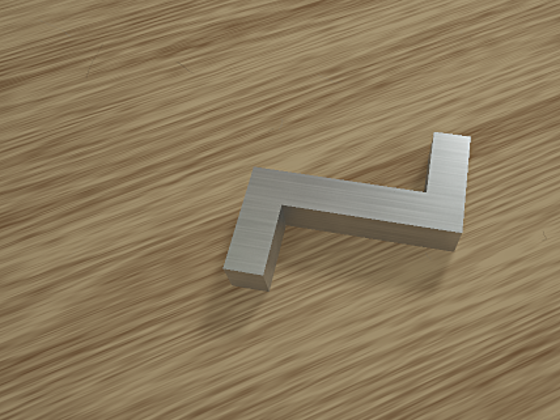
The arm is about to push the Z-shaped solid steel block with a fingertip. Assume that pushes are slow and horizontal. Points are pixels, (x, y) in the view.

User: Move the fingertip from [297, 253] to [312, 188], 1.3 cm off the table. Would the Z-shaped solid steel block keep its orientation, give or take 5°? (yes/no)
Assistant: no
